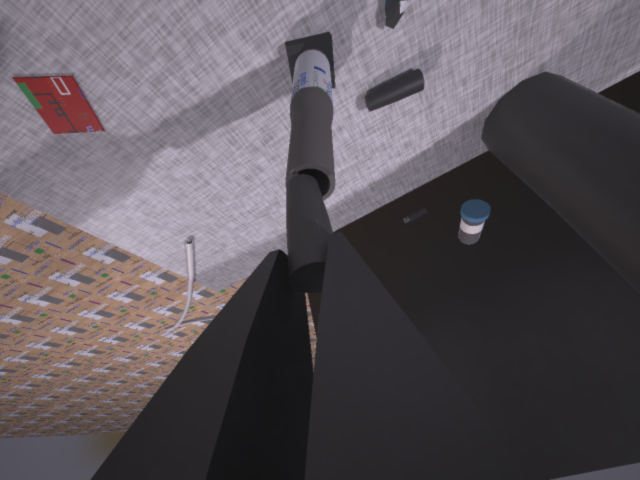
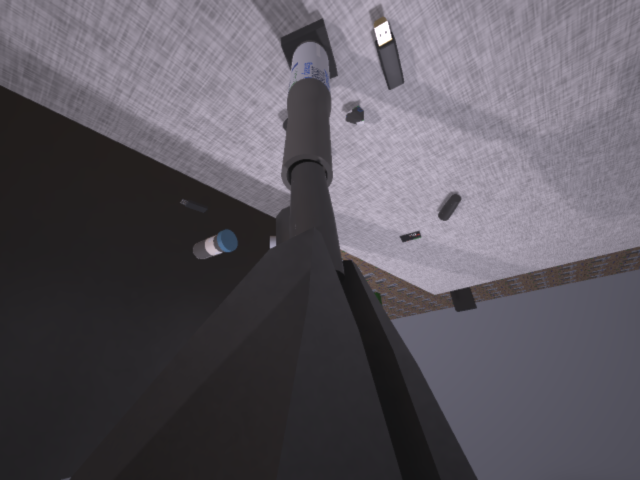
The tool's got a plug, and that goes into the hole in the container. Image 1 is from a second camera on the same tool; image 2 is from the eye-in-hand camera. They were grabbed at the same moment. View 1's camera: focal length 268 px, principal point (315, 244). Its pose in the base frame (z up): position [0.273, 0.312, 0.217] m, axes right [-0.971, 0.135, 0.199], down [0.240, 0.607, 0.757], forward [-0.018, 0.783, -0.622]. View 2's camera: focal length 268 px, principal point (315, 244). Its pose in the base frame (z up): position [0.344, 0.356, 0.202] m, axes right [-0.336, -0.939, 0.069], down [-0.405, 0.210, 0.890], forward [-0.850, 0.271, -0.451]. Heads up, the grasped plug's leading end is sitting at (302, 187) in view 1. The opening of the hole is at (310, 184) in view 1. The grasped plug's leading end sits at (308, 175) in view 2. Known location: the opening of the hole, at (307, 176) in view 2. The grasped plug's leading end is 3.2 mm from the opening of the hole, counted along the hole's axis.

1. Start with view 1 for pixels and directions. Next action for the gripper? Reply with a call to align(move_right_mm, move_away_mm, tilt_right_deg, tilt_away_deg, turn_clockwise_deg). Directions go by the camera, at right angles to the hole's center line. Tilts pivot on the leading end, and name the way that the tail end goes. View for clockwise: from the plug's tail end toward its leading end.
align(3.2, 1.1, -7, 3, 0)
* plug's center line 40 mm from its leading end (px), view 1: (315, 271)
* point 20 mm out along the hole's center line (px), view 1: (309, 221)
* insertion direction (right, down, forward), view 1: [0.00, -0.79, 0.61]
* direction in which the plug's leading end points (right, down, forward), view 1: [-0.13, -0.75, 0.65]
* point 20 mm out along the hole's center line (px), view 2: (306, 213)
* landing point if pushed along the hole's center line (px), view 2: (308, 169)
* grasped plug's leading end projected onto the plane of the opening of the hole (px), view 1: (302, 182)

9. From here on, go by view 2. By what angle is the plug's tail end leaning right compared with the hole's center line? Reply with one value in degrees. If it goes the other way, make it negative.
4.7

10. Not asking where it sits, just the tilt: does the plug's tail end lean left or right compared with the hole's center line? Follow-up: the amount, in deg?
right, 4.7°
